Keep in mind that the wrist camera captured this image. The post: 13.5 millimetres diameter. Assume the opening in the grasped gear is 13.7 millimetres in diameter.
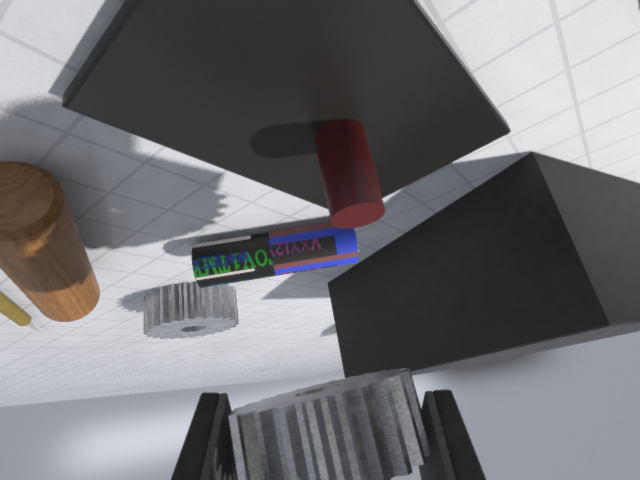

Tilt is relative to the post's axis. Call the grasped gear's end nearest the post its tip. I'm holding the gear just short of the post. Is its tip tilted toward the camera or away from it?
Toward the camera.
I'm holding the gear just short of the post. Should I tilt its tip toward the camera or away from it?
Away from the camera.
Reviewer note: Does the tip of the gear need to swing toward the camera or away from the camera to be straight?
The tip needs to swing 6° away from the camera.
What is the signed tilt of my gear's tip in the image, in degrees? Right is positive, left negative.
-3°
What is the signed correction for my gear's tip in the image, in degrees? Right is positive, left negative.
3°
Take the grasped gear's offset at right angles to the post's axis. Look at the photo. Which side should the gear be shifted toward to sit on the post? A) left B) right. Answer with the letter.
B
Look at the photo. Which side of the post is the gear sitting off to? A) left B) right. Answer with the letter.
A
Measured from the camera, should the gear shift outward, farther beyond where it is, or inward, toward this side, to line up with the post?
Inward
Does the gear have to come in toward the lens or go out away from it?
in
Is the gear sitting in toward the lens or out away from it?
out
